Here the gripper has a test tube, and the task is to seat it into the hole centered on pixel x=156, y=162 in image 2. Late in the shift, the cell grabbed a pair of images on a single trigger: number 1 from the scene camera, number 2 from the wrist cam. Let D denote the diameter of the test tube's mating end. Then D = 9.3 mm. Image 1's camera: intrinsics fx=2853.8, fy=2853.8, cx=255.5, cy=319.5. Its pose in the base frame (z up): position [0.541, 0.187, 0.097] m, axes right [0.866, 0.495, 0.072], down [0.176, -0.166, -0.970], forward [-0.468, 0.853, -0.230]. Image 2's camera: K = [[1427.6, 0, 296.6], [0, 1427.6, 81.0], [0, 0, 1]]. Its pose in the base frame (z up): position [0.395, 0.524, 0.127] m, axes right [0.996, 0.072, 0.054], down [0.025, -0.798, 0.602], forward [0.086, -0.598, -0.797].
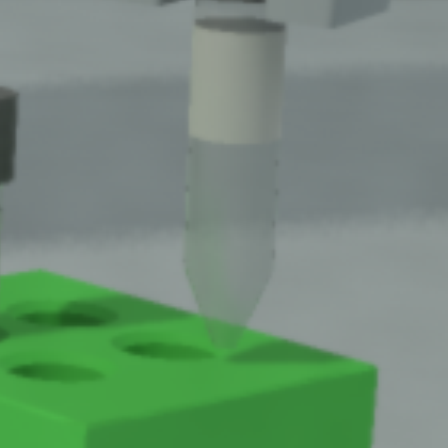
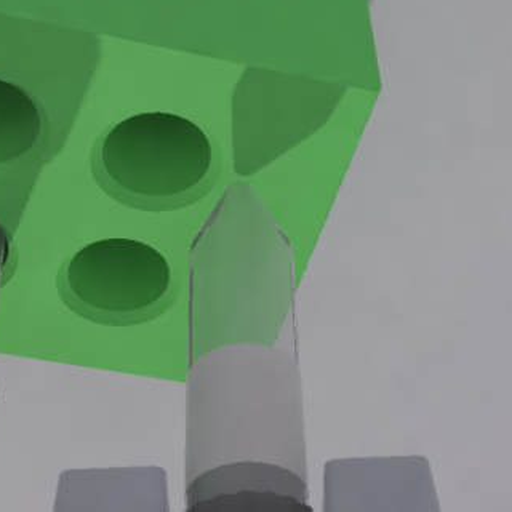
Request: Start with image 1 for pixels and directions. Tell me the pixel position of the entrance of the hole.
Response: (168, 345)
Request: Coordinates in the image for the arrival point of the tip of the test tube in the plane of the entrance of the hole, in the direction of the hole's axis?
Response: (223, 361)
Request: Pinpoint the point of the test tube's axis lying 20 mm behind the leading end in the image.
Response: (233, 156)
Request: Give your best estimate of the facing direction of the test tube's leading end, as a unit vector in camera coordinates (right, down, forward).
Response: [-0.05, 0.96, 0.27]
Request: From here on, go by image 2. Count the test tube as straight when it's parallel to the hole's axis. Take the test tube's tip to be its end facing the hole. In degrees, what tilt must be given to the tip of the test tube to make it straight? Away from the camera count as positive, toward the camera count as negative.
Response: +3°
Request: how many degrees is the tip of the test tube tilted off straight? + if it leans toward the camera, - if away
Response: +3°
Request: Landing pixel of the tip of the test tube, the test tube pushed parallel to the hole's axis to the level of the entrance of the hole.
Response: (238, 178)
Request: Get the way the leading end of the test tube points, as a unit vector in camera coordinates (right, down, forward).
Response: [-0.05, -0.64, 0.77]
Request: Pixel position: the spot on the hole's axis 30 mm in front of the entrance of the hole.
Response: (147, 416)
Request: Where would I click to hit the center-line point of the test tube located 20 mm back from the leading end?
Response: (243, 358)
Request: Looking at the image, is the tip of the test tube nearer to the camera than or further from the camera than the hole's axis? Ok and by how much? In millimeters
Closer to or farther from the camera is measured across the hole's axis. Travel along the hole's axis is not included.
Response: 2 mm further
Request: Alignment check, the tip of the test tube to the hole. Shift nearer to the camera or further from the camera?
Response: nearer
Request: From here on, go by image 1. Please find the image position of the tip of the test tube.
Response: (224, 346)
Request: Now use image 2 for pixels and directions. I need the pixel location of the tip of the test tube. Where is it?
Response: (239, 190)
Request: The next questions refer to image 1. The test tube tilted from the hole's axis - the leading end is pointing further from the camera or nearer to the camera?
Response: further
